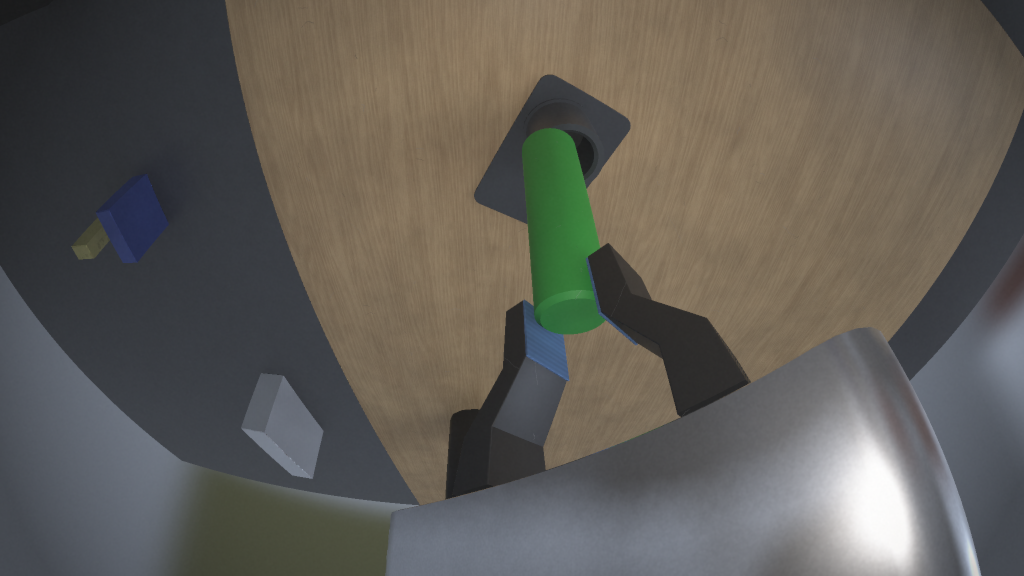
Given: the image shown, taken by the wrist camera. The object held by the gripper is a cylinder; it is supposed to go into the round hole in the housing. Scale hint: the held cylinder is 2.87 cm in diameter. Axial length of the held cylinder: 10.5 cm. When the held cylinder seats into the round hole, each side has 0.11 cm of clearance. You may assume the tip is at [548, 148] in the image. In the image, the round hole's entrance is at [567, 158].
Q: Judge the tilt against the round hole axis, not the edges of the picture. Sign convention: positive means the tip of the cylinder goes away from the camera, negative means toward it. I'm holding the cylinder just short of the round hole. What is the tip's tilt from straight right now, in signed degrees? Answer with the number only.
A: -10

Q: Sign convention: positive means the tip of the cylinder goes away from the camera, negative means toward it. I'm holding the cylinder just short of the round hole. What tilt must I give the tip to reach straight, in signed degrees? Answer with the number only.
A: 10

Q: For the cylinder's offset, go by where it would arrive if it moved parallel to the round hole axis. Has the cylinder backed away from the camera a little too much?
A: No

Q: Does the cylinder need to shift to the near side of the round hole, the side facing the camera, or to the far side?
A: far
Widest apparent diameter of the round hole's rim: 55 px
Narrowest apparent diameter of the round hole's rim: 49 px
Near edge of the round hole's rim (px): [560, 134]
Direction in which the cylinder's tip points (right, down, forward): [-0.03, -0.81, 0.59]
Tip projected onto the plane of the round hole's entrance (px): [547, 146]
